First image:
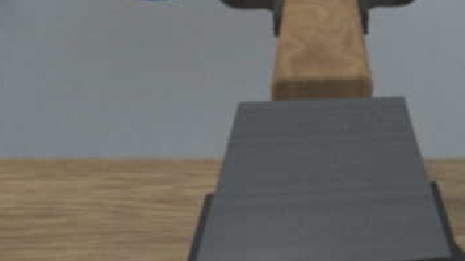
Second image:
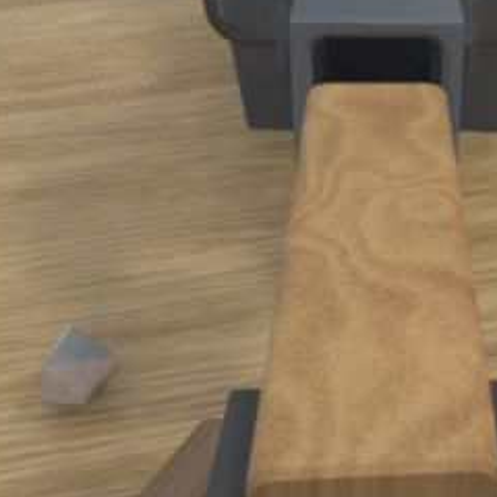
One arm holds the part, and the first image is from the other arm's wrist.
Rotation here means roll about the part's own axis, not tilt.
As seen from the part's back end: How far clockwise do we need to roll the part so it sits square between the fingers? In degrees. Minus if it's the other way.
0.0
